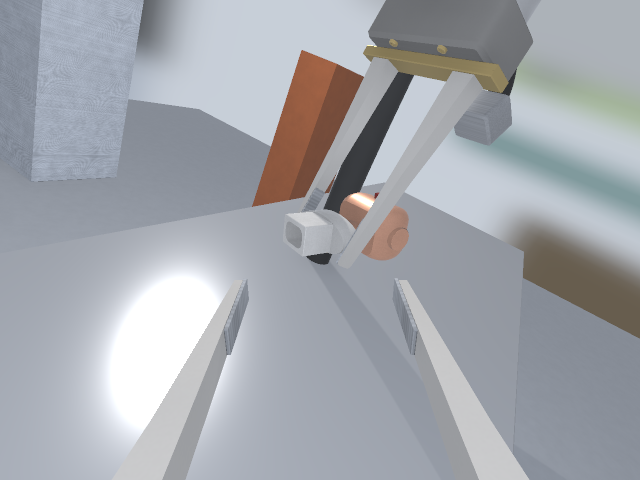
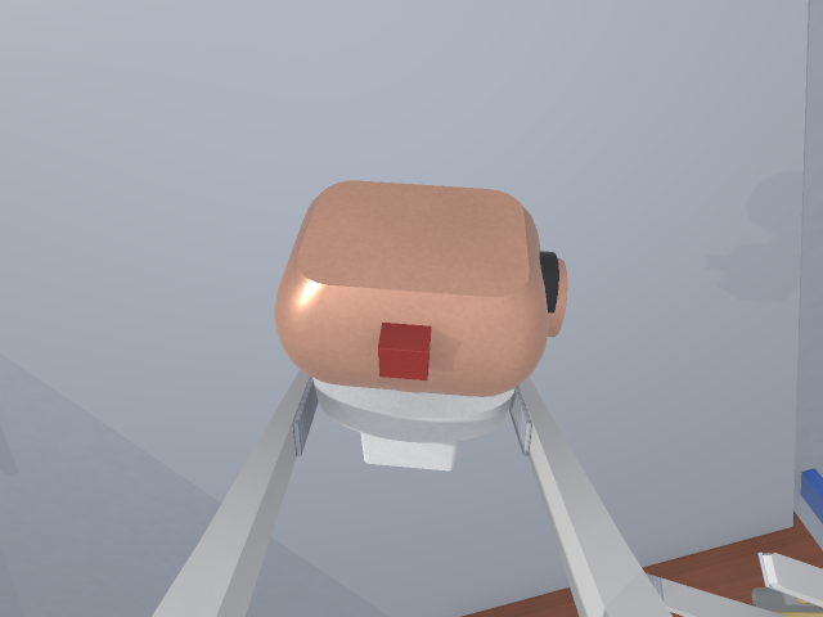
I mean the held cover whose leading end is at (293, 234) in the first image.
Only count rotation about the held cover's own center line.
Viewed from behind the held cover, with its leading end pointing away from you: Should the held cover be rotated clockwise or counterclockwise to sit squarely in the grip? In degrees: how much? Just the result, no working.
5 deg counterclockwise
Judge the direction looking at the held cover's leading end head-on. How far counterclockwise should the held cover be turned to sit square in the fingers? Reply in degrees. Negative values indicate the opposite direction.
-5
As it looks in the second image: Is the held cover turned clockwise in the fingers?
yes
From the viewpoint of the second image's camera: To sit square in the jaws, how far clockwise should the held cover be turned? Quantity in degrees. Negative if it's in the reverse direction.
-5
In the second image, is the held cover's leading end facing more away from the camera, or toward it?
away
